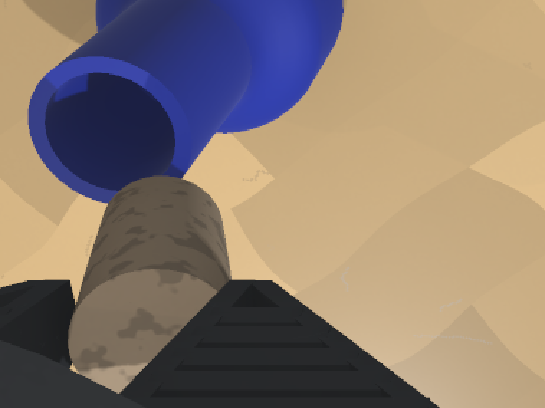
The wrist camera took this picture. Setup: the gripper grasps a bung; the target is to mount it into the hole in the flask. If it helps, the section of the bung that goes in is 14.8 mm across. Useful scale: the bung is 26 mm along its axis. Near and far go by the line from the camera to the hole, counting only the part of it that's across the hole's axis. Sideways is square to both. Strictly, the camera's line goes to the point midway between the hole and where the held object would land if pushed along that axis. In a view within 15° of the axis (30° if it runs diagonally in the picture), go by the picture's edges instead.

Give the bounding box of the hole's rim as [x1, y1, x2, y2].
[45, 72, 174, 190]

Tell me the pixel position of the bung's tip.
(163, 228)

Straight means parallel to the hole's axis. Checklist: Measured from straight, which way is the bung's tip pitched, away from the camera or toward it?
The tip is pitched 13° away from the camera.

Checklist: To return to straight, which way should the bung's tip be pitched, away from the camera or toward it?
The tip should be pitched 13° toward the camera.

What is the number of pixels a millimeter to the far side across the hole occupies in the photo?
7.3

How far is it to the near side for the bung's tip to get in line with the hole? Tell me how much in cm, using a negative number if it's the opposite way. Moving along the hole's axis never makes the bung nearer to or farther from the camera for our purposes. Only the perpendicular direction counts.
0.35

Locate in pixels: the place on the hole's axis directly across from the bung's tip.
(95, 148)

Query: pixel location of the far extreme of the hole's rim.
(76, 176)

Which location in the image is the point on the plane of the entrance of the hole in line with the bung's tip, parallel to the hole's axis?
(175, 211)

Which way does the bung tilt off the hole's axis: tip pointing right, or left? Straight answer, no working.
left

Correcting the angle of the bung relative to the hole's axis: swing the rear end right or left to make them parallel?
left

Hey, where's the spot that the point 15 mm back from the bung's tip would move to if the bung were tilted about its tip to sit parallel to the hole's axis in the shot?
(116, 293)

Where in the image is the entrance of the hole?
(110, 133)

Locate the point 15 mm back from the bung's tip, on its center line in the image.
(158, 287)

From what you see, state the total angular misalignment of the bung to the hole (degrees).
17
